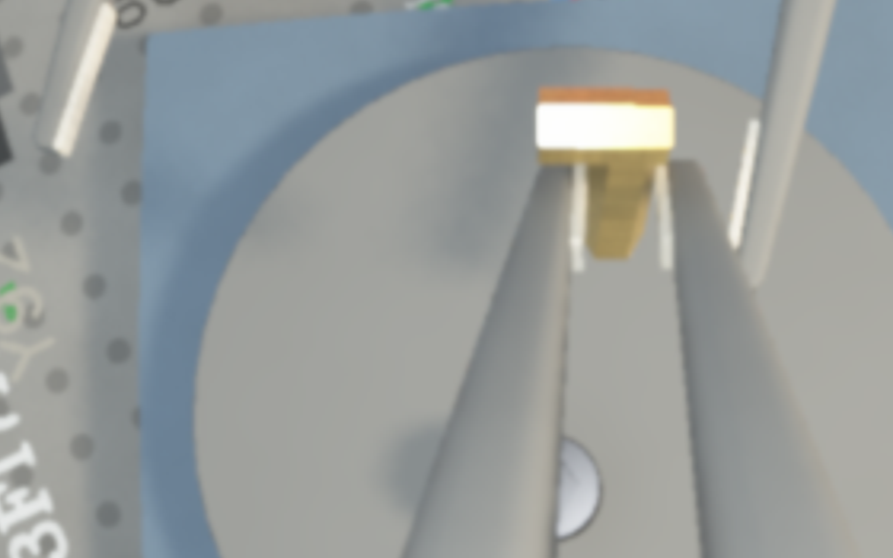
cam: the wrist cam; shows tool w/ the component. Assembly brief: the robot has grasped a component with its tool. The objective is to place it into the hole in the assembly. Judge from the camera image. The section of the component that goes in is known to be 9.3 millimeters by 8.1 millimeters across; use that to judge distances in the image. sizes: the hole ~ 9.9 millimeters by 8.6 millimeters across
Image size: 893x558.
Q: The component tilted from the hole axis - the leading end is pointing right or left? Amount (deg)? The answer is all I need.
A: Left, 5°

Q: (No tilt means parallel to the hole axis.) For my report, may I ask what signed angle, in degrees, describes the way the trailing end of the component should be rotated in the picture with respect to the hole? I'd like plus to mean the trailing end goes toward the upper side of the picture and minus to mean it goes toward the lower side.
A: -11°

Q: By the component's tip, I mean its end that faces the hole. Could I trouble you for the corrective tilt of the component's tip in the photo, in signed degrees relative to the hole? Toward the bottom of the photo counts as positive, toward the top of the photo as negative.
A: -11°

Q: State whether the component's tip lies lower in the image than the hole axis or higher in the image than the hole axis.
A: Higher

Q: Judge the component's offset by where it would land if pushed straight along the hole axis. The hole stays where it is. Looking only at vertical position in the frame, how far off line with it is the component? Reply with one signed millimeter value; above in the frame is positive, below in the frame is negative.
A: +34.2 mm

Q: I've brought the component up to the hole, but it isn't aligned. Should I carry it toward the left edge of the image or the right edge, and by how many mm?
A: The left edge, 10.0 mm

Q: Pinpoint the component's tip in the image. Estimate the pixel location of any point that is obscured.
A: [610, 235]

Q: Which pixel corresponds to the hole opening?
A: [546, 486]

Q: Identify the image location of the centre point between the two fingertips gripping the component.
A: [620, 171]

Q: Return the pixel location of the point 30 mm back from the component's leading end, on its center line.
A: [628, 133]

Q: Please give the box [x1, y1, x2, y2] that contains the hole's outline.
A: [516, 458, 576, 514]

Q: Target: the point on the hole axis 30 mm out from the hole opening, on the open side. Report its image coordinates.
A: [533, 472]

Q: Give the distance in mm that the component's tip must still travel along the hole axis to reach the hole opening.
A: Unclear when looking along the axis: about 6 to 29 mm. A look from the side would settle it.

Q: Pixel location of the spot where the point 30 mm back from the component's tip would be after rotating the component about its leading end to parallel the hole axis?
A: [606, 174]

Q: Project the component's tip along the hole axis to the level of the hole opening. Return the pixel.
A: [612, 272]
